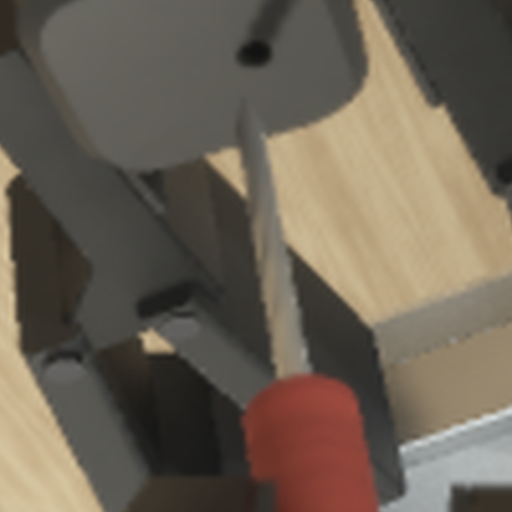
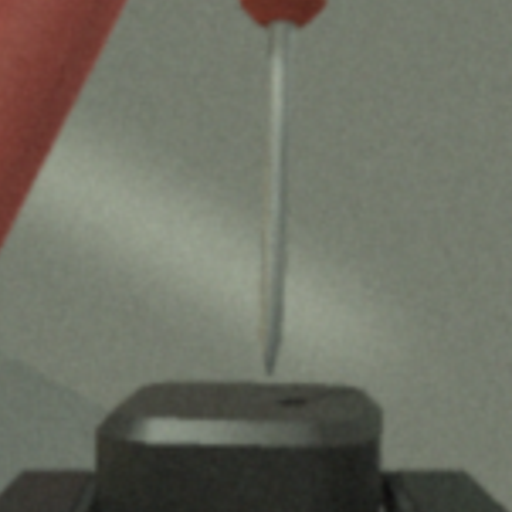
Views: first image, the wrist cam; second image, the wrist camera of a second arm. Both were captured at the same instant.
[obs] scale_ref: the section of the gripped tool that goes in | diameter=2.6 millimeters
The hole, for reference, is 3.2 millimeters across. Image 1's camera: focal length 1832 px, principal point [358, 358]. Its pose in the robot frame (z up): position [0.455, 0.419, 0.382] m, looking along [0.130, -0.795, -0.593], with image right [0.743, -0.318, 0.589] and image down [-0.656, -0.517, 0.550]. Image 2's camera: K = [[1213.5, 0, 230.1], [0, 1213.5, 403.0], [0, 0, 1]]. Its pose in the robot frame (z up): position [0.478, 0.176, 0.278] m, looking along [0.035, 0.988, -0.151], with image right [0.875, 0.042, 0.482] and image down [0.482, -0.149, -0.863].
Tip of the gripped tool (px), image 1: [244, 99]
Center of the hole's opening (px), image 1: [254, 55]
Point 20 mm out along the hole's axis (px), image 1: [286, 223]
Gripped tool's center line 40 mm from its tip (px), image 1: [305, 436]
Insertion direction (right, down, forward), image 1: [-0.17, -0.81, 0.56]
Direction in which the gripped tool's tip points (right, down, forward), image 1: [-0.16, -0.74, 0.65]
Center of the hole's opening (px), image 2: [290, 402]
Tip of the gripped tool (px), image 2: [269, 376]
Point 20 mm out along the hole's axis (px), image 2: [292, 209]
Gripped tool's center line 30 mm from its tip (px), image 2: [279, 81]
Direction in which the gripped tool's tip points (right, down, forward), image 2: [-0.03, 1.00, 0.07]
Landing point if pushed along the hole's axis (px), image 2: [269, 405]
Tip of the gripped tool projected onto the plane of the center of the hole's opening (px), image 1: [239, 76]
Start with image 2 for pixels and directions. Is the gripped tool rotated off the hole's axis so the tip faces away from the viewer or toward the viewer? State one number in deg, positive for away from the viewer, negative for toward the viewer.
-6
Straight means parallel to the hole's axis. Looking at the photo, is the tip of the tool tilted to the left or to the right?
To the left.
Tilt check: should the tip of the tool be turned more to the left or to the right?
right
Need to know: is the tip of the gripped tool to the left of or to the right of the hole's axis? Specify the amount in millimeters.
Left, 2.2 mm
